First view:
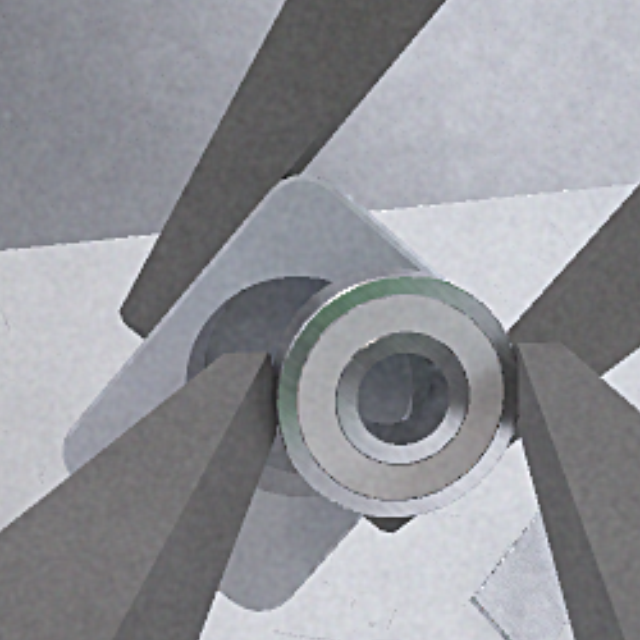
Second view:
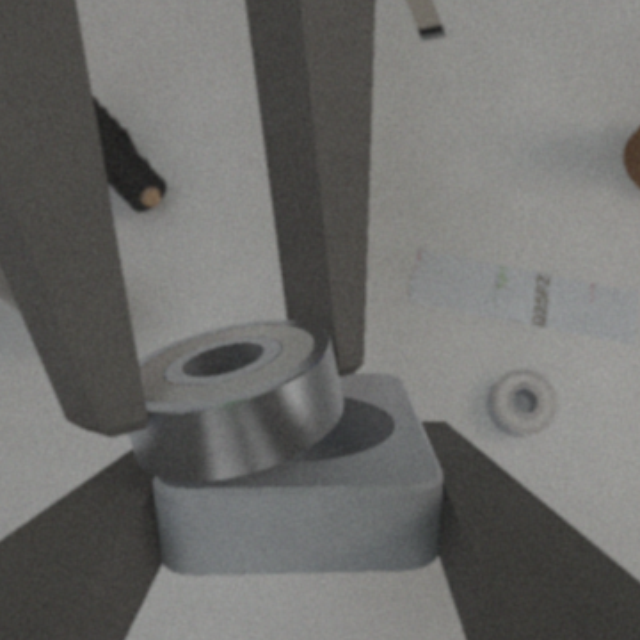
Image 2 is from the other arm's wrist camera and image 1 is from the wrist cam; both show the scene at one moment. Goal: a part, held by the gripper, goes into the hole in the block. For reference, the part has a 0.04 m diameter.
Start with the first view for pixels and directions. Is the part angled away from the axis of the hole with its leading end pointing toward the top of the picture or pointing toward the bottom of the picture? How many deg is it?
Up, 0.9 degrees

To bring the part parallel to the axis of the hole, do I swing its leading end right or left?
Right

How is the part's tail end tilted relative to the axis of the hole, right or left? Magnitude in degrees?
Right, 13.0 degrees

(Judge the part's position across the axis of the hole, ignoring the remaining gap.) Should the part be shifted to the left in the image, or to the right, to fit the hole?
It should be shifted to the left.

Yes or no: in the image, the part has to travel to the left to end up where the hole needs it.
Yes

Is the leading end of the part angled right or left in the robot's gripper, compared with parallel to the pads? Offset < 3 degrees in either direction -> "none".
Left

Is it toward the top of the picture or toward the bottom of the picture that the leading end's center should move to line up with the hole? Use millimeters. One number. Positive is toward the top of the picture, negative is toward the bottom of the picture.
-2

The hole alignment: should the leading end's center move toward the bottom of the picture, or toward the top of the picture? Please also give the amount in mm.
Down, 2 mm
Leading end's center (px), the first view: [388, 381]
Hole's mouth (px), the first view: [300, 388]
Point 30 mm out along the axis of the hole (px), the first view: [270, 434]
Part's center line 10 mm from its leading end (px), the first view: [400, 395]
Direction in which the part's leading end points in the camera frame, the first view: [-0.27, -0.16, 0.95]
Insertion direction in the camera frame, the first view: [-0.04, -0.15, 0.99]
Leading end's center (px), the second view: [241, 420]
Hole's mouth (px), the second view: [300, 423]
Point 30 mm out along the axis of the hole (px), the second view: [296, 282]
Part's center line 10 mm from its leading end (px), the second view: [227, 373]
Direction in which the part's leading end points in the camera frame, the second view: [0.17, 0.89, 0.43]
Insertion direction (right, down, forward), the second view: [0.00, 0.95, 0.30]
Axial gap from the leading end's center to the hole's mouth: 5 mm
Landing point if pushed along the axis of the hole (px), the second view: [242, 445]
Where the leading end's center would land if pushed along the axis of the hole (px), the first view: [389, 375]

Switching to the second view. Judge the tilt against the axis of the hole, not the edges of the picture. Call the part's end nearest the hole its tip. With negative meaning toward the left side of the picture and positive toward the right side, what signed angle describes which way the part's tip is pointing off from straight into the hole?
+11.1°

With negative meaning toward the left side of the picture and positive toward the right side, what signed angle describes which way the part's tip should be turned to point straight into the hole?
-11.1°
